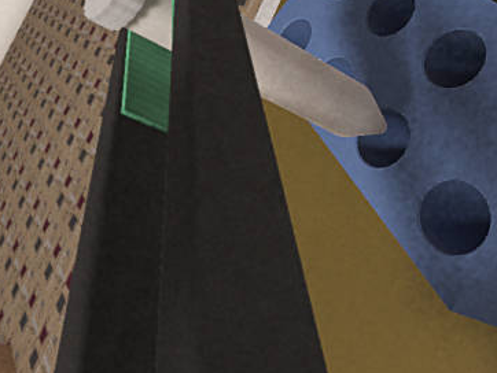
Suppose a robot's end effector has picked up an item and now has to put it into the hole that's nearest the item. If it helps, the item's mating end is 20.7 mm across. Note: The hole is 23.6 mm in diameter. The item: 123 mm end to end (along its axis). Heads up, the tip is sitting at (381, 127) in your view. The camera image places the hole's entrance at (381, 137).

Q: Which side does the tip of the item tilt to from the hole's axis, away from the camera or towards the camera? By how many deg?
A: 0.0°
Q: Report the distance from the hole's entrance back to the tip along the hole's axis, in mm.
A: 6 mm
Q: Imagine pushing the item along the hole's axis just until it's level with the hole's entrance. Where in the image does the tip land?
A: (391, 132)
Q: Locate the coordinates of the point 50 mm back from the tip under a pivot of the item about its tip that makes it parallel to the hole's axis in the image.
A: (288, 76)
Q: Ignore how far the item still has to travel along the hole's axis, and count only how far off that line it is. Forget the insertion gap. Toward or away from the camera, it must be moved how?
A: Away from the camera
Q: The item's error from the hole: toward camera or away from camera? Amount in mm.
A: Toward camera, 3 mm.
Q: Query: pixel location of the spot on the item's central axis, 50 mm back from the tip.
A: (288, 76)
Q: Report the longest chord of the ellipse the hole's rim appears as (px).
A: 60 px
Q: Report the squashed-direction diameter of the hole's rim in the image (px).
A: 50 px
